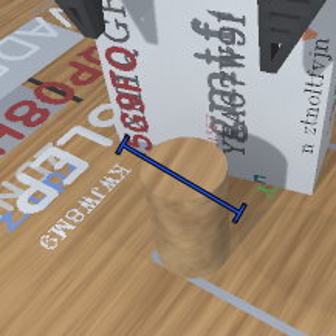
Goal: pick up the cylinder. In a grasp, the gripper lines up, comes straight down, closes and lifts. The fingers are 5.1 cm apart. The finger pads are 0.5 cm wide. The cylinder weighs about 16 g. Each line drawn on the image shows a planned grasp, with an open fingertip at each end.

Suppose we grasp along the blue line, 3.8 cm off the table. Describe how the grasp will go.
It's held firmly, and lifts cleanly.
